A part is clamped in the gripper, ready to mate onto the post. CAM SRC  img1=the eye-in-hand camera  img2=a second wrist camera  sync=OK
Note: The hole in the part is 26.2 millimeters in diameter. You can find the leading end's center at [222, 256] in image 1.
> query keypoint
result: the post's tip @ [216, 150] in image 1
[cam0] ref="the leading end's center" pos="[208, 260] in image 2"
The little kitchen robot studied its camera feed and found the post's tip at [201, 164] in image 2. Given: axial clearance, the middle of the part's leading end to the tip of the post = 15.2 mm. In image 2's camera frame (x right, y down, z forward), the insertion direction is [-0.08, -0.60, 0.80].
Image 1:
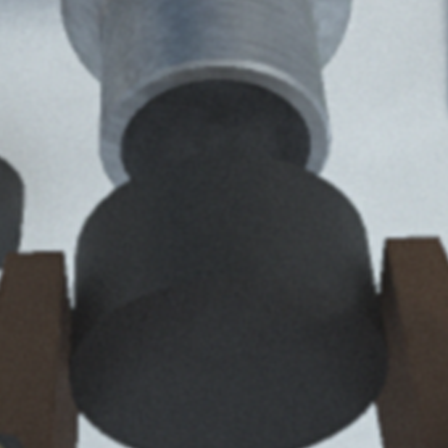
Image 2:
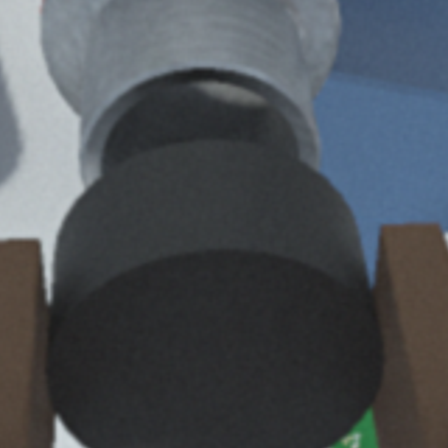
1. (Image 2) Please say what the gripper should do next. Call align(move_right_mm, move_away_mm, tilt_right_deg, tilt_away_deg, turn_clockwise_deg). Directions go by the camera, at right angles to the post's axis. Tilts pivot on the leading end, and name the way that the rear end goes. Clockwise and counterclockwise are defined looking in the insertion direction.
align(0.0, 0.0, 0, 0, 0)
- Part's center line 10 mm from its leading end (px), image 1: [227, 335]
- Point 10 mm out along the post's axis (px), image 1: [220, 218]
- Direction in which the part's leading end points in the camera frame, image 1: [-0.07, -0.71, 0.71]
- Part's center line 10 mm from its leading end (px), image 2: [213, 334]
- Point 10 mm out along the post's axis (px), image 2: [205, 226]
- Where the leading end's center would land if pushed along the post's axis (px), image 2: [201, 164]
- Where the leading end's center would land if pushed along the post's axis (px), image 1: [216, 151]

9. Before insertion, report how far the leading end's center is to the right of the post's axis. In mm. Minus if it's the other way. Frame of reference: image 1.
0.0
